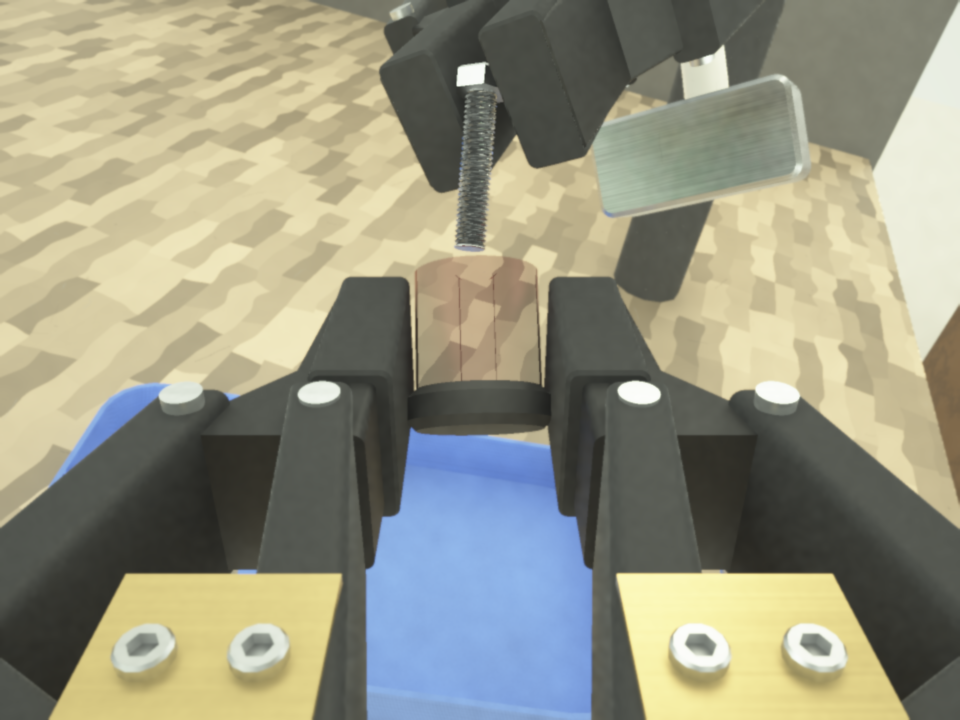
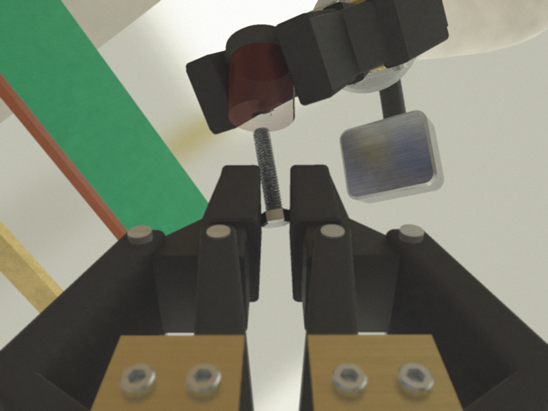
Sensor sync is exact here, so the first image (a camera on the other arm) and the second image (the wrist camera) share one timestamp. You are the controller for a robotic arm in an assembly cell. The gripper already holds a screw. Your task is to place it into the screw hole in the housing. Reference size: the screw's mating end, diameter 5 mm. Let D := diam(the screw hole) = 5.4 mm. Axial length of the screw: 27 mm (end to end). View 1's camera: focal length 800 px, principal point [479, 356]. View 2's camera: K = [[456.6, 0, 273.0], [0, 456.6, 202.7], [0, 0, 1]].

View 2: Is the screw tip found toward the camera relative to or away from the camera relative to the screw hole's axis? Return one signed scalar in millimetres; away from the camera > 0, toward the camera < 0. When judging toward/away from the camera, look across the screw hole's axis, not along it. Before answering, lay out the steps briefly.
View 2: tip at [261, 130], screw hole at [261, 117]
View 1: tip at [469, 249], screw hole at [475, 273]
Let g be the gap along the axis, d the offset away from view 2's camera, and s the offset to the right in view 2
s ≈ -0.2 mm
In view 2 it looks 3.8 mm out along the axis: 0.88 g + 0.48 d = 3.8
In view 1 it looks -0.9 mm across the axis (right is positive): -0.53 d + 0.85 s = -0.9
Solving: g = 3.6 mm, d = 1.4 mm
Answer: 1.4
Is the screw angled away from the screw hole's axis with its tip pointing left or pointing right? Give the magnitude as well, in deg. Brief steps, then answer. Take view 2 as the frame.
Tip at [261, 130]
20 mm back along its center line: [272, 198]
If it were straight, that would be at [260, 197]
The difference has a component of 11.8 px right
At about 3.69 px/mm, that's 11.8 / 3.69 = 3.2 mm
Its rear end leans asin(3.2 / 20) = 9° that way, so its tip points left
Answer: Left, 9°
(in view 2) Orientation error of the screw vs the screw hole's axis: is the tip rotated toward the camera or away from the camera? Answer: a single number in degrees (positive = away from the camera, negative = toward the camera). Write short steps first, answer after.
Tip at [261, 130]
20 mm back along its center line: [272, 198]
If it were straight, that would be at [260, 197]
The difference has a component of 1.4 px away from the camera
At about 1.19 px/mm, that's 1.4 / 1.19 = 1.2 mm
Its rear end leans asin(1.2 / 20) = 3° that way, so its tip points toward the camera
Answer: -3
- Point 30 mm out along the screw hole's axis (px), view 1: [470, 92]
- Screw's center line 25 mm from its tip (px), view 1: [482, 88]
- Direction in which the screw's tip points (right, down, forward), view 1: [-0.08, 1.00, -0.04]
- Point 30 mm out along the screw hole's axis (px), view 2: [261, 219]
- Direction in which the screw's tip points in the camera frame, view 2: [-0.16, -0.96, 0.25]
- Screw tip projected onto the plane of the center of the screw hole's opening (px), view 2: [261, 119]
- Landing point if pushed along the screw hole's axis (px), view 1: [470, 272]
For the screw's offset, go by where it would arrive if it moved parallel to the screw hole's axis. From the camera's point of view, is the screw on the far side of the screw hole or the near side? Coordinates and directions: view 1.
The near side
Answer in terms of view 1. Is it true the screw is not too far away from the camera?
Yes
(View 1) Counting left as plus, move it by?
-0.9 mm
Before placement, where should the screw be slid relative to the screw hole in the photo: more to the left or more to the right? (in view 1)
It should be slid more to the right.
